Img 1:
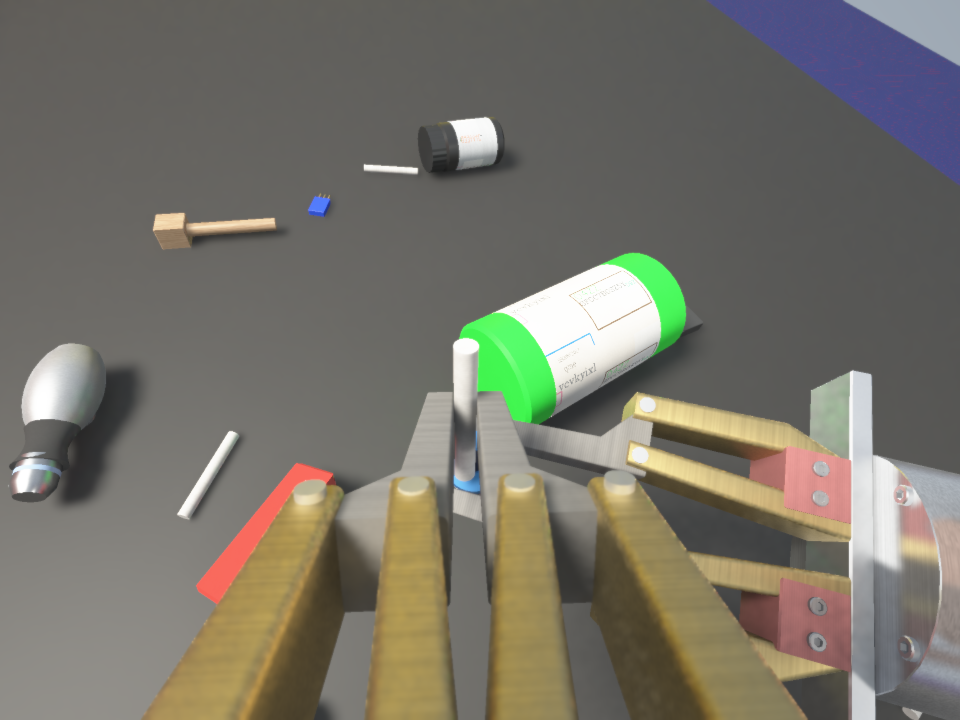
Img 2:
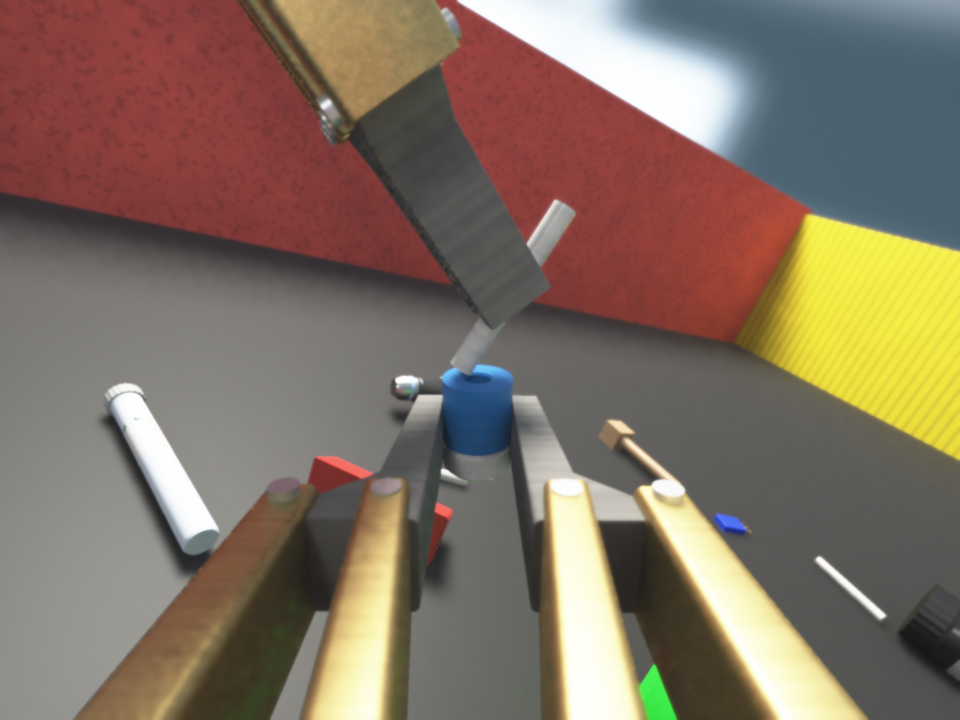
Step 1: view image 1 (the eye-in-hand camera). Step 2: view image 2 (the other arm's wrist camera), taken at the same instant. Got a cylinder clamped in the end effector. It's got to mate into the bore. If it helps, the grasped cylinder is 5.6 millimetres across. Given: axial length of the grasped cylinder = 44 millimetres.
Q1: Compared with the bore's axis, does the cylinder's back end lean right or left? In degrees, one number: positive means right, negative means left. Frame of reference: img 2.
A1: 32
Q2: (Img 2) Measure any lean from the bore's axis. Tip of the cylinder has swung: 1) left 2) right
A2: 1
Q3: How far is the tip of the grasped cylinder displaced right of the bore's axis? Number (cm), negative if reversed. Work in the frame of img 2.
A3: -0.40
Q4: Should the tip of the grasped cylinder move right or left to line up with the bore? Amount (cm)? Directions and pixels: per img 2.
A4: Right, 0.40 cm
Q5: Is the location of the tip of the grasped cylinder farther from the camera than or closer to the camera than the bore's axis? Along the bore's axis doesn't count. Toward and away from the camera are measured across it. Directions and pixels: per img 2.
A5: Farther
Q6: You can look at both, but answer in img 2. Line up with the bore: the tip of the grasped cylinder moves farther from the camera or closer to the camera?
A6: Closer
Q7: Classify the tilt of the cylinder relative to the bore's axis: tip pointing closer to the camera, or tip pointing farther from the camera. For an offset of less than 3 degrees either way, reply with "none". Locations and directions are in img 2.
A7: Closer
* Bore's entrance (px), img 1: (474, 460)
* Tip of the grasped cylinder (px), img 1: (464, 473)
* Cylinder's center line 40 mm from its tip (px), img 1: (466, 360)
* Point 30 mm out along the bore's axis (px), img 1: (475, 445)
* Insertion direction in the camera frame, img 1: [-0.03, 0.33, 0.94]
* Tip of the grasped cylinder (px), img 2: (460, 368)
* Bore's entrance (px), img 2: (477, 377)
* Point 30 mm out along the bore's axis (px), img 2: (478, 248)
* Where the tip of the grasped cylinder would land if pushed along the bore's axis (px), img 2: (460, 375)
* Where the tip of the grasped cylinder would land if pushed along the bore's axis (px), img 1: (464, 473)
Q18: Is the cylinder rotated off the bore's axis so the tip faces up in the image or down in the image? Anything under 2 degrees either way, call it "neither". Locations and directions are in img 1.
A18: Down
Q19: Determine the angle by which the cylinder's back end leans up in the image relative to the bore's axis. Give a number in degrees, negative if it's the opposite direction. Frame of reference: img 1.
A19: 33
